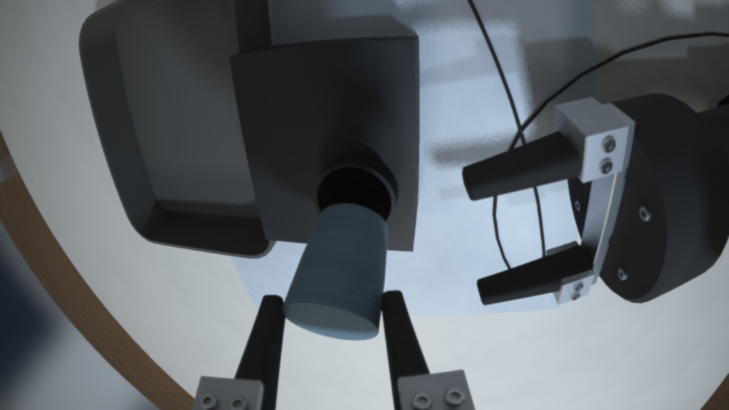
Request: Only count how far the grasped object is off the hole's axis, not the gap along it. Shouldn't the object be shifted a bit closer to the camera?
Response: Yes
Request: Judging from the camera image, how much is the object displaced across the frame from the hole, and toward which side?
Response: 4 mm toward the right
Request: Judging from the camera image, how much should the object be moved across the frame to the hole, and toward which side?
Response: 4 mm toward the left
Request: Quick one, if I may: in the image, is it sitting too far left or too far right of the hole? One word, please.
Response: right
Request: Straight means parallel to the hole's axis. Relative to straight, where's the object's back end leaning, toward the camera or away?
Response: It's leaning away from the camera.
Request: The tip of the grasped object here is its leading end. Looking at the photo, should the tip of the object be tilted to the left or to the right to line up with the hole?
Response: To the right.
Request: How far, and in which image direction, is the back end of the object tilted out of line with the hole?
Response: 6.1° to the right
